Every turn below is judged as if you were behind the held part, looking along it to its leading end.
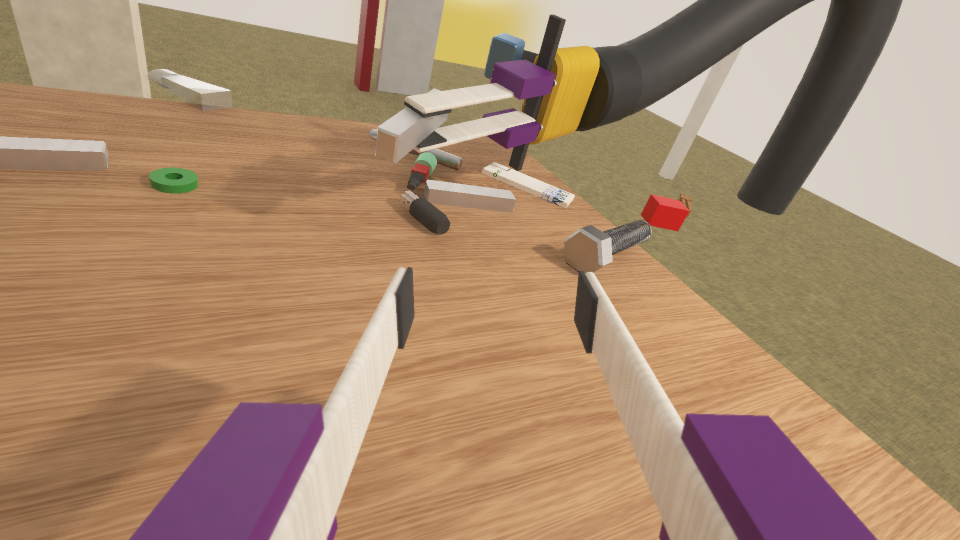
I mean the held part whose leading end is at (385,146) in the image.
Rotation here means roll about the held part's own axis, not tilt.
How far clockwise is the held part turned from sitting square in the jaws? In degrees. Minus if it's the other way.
-2
